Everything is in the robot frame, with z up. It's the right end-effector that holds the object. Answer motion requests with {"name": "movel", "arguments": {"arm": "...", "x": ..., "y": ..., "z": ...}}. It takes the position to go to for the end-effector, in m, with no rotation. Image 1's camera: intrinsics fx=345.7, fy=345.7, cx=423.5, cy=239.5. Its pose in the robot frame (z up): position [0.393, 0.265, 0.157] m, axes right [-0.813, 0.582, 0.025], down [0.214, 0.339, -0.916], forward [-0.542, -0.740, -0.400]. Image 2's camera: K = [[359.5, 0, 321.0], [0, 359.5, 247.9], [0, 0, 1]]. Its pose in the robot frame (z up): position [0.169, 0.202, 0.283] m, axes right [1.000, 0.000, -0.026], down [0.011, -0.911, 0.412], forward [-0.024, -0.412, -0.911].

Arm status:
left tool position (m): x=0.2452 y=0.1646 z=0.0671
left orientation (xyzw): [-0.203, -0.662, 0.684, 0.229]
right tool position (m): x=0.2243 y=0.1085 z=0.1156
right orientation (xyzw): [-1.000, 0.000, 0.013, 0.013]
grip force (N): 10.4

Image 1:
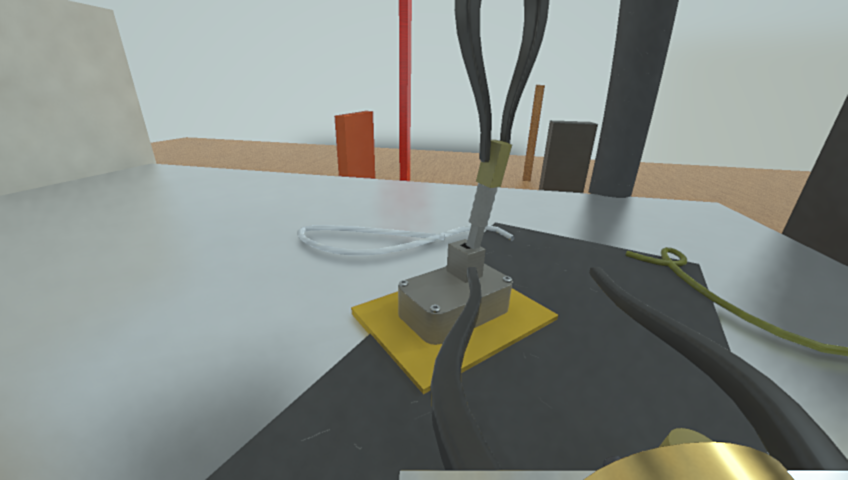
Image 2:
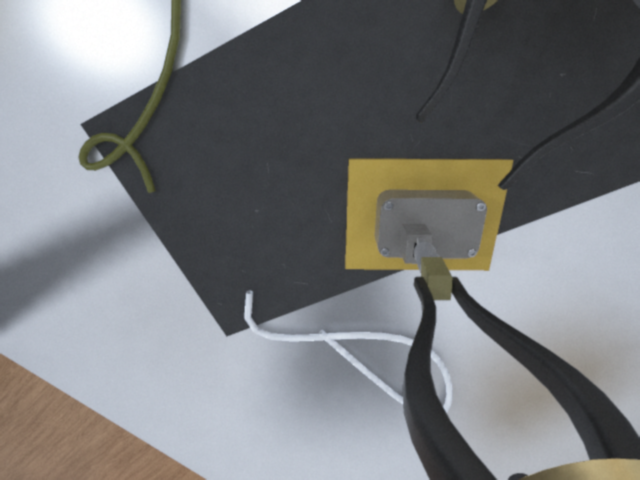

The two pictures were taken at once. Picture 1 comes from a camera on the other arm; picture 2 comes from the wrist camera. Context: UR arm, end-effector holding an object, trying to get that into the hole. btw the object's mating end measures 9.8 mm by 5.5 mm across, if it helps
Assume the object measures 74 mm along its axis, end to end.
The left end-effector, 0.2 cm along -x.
{"name": "movel", "arguments": {"arm": "left", "x": 0.2432, "y": 0.1646, "z": 0.0671}}
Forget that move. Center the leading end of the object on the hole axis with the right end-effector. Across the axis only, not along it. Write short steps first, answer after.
Now at x=0.2243 y=0.1085 z=0.1156
Move by x=-0.0003 y=-0.0059 z=0.0000
x: 0.2243 - 0.0003 = 0.2240
y: 0.1085 - 0.0059 = 0.1026
z: 0.1156 + 0.0000 = 0.1156
=> {"name": "movel", "arguments": {"arm": "right", "x": 0.2240, "y": 0.1026, "z": 0.1156}}
